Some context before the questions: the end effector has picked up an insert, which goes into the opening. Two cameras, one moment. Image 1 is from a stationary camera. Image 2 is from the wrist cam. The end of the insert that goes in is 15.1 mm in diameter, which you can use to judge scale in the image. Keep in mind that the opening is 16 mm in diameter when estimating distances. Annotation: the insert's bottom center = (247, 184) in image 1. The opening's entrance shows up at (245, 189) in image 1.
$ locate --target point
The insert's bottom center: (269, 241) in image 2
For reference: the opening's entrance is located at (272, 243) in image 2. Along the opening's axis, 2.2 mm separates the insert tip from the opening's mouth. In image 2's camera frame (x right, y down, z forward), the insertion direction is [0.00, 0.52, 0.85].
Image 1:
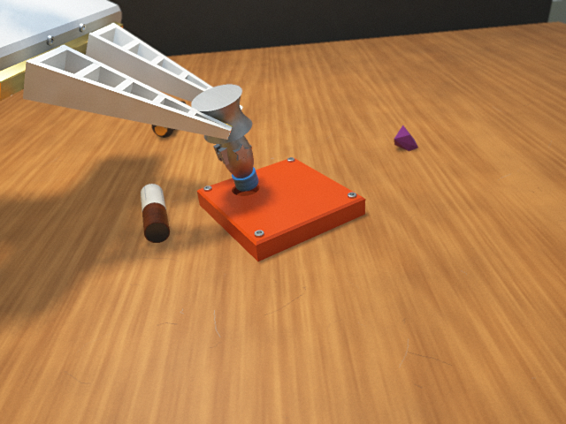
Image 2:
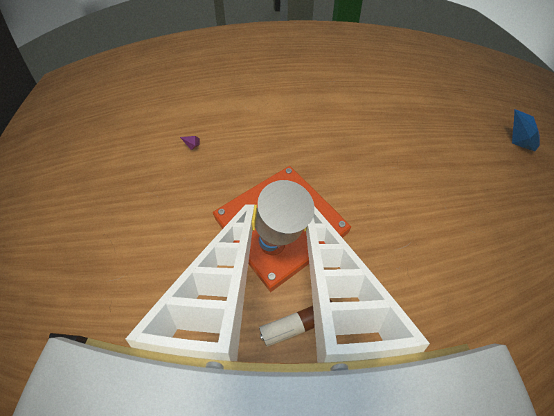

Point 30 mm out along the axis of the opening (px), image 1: (239, 144)
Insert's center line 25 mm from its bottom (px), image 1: (235, 151)
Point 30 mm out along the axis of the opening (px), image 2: (271, 223)
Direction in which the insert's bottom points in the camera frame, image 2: [-0.17, 0.39, 0.91]
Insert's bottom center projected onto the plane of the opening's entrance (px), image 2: (269, 242)
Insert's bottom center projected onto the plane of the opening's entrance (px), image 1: (247, 187)

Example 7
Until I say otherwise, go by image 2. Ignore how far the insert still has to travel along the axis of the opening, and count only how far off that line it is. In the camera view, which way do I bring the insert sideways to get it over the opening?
To the right

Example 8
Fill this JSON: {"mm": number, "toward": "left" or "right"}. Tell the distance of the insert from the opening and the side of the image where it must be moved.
{"mm": 2.3, "toward": "right"}

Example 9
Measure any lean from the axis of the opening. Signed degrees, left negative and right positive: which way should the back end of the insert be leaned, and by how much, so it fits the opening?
-9.2°

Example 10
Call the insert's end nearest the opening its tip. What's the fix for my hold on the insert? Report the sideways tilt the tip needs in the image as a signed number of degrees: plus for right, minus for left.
9.2°

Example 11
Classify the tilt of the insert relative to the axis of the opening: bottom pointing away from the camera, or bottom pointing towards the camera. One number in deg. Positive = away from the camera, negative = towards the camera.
8.7
